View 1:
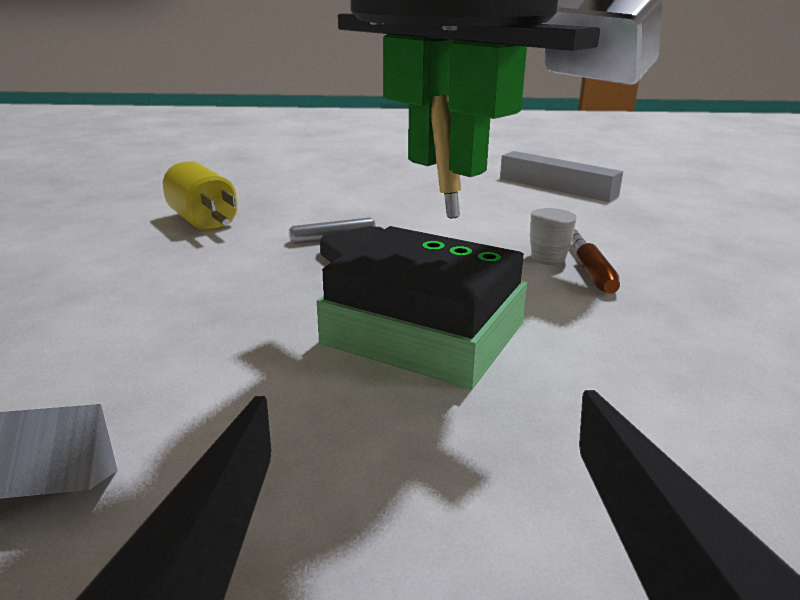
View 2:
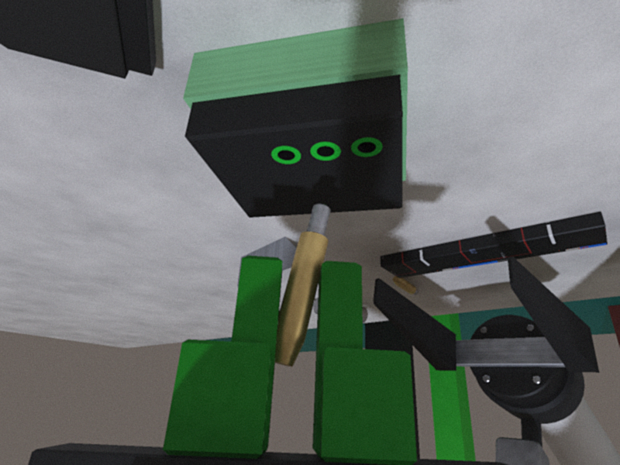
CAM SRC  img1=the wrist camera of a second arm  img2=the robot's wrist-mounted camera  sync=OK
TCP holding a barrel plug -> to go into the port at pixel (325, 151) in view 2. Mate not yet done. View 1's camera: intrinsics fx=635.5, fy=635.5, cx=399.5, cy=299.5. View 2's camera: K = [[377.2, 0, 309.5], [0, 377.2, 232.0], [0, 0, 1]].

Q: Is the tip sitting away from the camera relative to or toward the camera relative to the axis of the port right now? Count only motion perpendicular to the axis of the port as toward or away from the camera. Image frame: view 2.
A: away
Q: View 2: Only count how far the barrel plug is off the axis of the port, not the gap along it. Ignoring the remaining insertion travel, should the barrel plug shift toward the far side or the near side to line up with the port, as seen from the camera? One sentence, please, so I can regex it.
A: It should shift toward the near side.
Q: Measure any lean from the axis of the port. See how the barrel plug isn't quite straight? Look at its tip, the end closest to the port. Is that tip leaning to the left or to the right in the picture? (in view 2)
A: Right
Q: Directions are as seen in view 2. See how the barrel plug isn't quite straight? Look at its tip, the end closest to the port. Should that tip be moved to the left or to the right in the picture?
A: Left
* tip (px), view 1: [453, 217]
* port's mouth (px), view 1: [460, 250]
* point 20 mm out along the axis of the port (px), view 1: [463, 205]
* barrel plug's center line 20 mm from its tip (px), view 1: [448, 167]
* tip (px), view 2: [322, 206]
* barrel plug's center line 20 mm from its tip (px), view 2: [307, 266]
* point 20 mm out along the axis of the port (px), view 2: [323, 207]
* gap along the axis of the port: 16 mm
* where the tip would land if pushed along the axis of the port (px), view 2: [323, 162]
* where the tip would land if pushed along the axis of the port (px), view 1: [451, 254]
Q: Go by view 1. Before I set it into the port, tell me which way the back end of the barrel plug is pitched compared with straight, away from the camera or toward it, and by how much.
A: Away from the camera by 6.1°
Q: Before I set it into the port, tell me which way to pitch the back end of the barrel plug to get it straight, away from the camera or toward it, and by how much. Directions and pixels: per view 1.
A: Toward the camera by 6.1°
